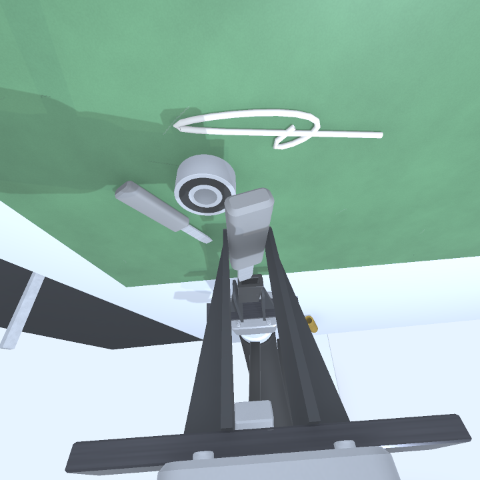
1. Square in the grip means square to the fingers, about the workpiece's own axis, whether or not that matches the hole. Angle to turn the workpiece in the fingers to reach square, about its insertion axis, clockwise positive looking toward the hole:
+16°
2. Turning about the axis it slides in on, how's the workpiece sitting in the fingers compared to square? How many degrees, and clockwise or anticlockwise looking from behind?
16 degrees anticlockwise
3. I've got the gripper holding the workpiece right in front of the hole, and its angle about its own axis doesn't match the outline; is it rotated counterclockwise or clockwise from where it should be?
It's rotated 16° counterclockwise from where it should be.
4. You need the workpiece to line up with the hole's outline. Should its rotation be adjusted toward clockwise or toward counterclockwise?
It should be adjusted toward clockwise.
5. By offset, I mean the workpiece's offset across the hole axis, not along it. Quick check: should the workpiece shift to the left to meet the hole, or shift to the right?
It should shift to the right.
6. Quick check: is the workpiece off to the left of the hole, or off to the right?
It's off to the left.
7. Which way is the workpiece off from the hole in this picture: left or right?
left
